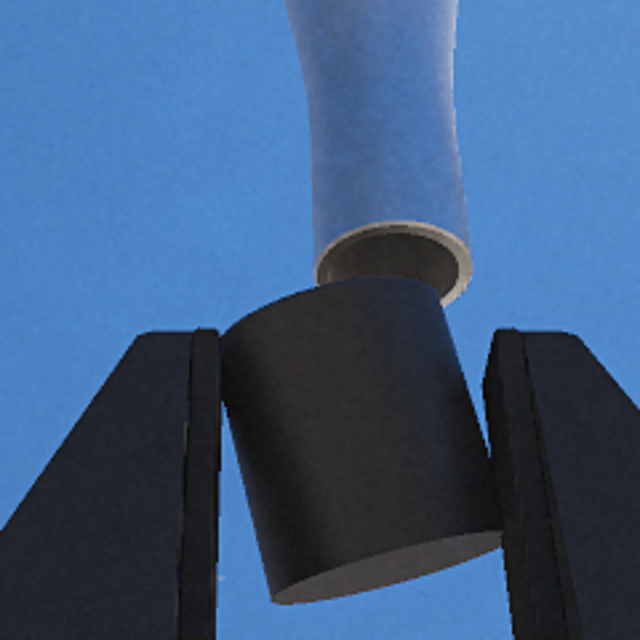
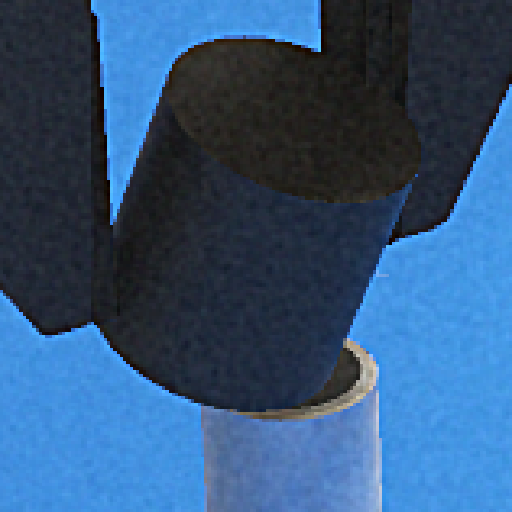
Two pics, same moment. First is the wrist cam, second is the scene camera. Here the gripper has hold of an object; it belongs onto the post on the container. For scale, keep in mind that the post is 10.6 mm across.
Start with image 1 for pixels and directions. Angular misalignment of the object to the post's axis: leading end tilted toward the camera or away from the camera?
Toward
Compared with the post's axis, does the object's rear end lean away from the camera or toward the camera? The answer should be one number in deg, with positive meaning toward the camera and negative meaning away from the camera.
-18
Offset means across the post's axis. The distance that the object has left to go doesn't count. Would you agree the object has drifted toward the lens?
Yes
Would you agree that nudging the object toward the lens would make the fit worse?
Yes
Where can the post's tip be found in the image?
(393, 275)
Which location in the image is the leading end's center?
(324, 324)
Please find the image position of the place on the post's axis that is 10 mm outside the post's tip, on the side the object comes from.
(403, 403)
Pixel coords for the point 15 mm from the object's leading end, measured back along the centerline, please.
(389, 556)
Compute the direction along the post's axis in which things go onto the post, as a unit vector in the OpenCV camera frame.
[0.00, -0.77, 0.64]
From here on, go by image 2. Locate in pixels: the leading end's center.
(211, 327)
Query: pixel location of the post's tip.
(288, 370)
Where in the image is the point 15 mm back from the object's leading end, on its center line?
(290, 128)
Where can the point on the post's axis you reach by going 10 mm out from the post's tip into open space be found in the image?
(281, 222)
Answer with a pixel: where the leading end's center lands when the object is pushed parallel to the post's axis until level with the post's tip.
(214, 389)
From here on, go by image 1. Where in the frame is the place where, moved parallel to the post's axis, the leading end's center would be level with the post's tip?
(323, 272)
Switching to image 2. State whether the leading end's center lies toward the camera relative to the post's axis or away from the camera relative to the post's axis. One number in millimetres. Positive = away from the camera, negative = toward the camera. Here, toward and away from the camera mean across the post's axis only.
-2
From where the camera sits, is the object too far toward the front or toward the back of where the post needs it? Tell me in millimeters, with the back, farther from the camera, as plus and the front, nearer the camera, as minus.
-2 mm
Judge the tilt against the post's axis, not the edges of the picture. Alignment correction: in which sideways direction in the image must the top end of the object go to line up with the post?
Left
